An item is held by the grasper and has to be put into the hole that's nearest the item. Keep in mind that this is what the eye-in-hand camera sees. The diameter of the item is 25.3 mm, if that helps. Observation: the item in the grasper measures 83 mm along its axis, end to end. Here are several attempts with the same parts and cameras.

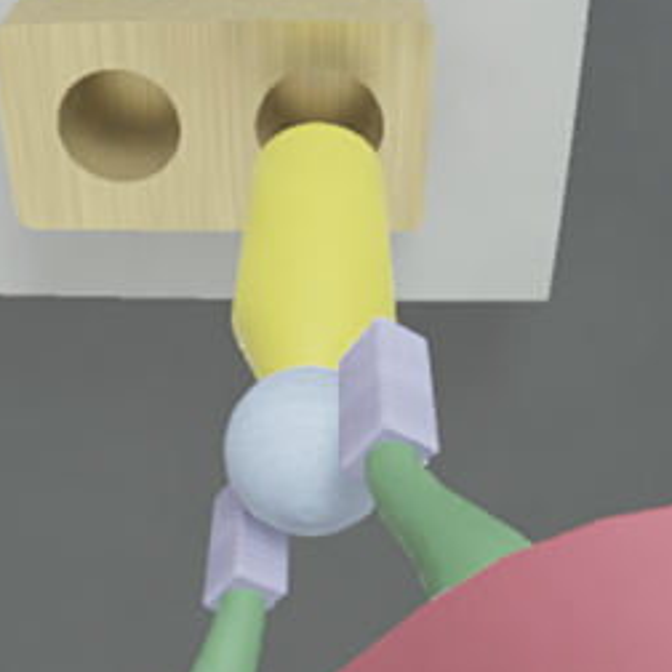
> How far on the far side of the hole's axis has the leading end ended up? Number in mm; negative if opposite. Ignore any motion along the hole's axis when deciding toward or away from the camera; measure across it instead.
0
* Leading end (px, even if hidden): (317, 182)
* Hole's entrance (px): (319, 127)
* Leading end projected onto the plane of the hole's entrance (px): (319, 127)
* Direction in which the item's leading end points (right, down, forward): [0.00, -0.52, 0.85]
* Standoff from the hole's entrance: 23 mm

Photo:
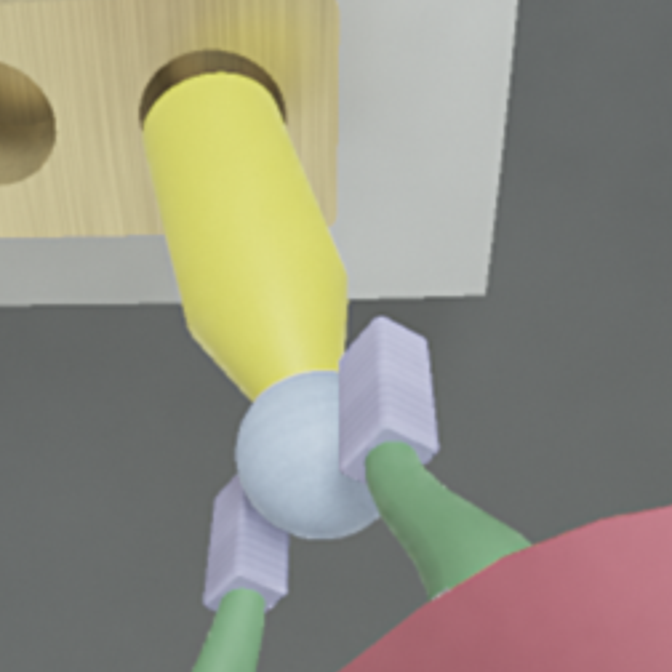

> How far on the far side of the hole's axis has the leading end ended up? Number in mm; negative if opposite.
+1
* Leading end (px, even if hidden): (210, 130)
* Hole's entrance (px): (212, 117)
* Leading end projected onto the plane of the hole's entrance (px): (211, 120)
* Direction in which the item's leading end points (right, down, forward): [-0.29, -0.66, 0.69]
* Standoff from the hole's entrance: 4 mm

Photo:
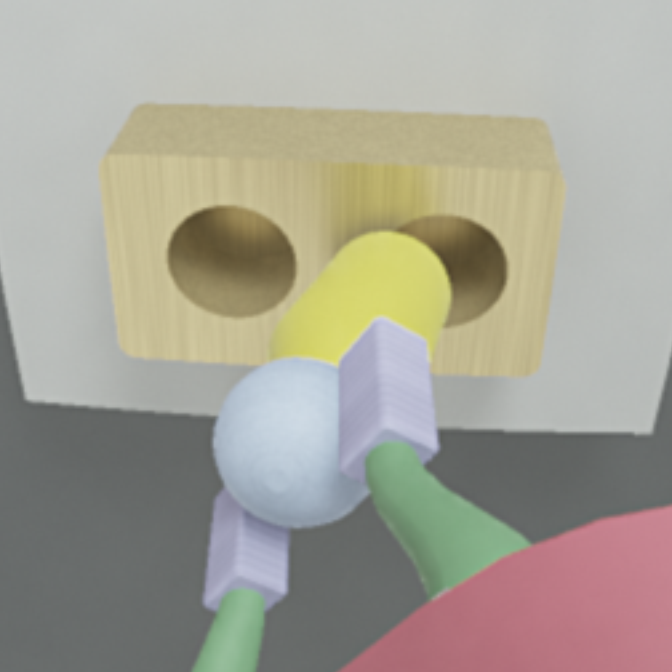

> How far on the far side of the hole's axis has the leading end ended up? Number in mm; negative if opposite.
+1
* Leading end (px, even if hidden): (387, 293)
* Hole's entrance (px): (441, 273)
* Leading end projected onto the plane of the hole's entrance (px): (388, 275)
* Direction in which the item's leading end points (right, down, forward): [0.21, -0.20, 0.96]
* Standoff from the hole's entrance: 7 mm

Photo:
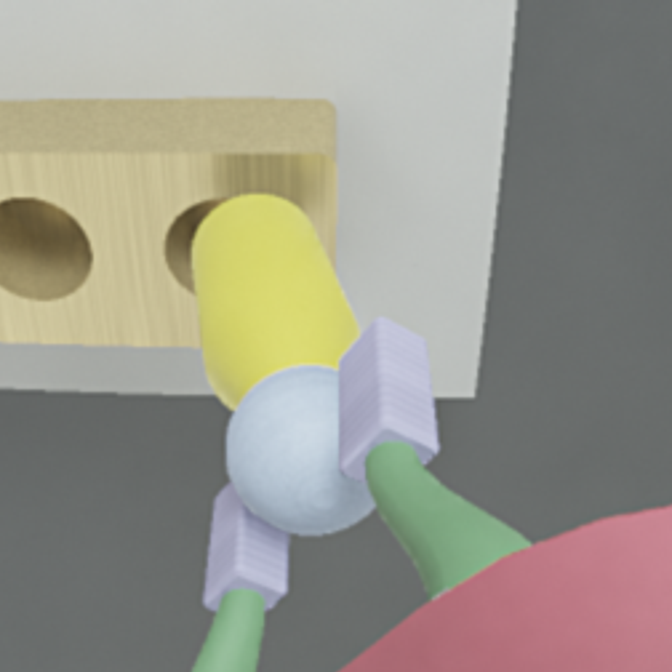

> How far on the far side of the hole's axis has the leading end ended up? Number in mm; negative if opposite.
-10
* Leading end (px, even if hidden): (255, 254)
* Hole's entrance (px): (227, 253)
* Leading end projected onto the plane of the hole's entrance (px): (259, 219)
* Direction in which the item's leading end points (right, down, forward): [-0.18, -0.33, 0.93]
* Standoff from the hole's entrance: 13 mm

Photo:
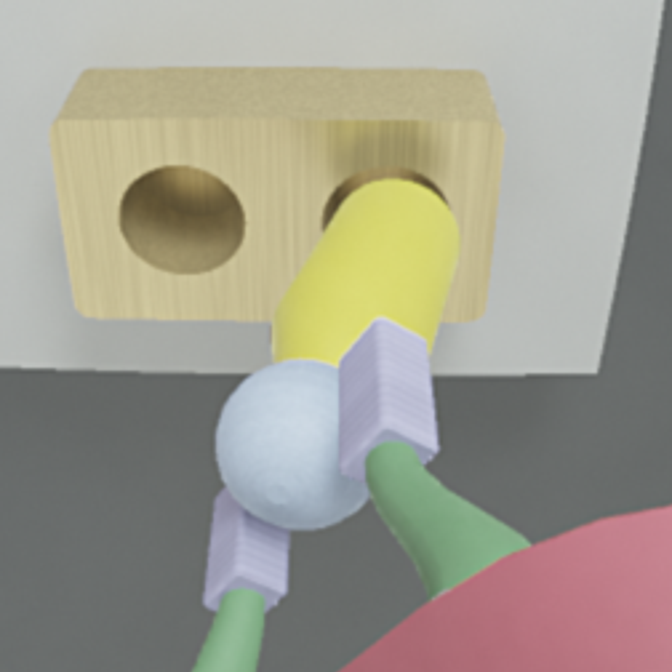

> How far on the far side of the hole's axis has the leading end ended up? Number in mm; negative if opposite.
-5
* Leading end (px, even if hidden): (396, 240)
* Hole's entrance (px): (386, 223)
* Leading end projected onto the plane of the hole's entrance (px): (392, 202)
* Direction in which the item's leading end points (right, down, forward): [0.23, -0.36, 0.91]
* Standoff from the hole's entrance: 14 mm

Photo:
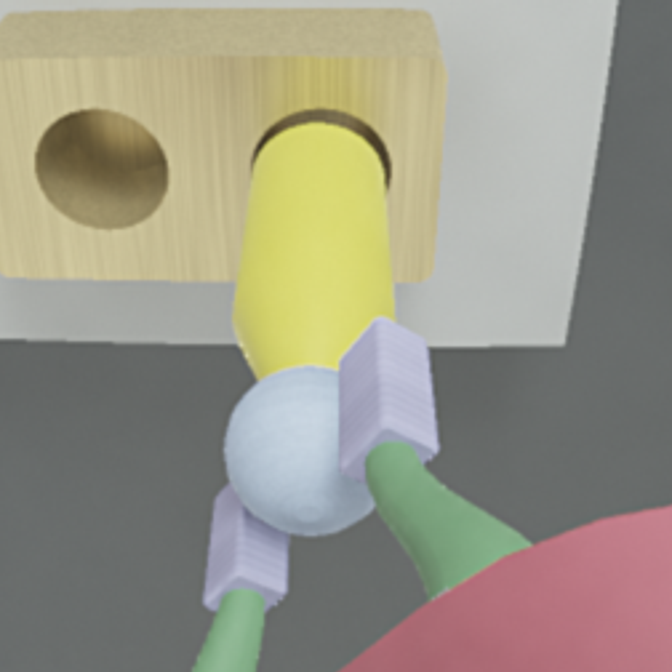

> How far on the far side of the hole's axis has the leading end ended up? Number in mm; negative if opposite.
+1
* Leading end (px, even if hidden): (317, 182)
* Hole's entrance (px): (321, 172)
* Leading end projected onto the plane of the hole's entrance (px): (318, 175)
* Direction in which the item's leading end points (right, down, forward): [0.00, -0.52, 0.85]
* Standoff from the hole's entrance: 3 mm

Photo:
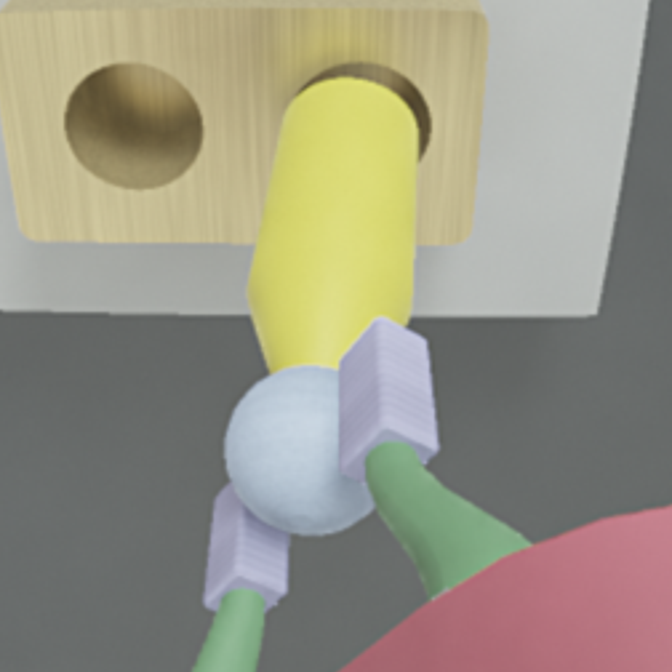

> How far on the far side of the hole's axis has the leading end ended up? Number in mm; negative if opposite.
-1
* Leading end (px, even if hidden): (349, 135)
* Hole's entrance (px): (359, 128)
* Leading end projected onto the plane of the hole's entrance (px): (349, 125)
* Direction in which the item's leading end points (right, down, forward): [0.08, -0.64, 0.76]
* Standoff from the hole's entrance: 4 mm
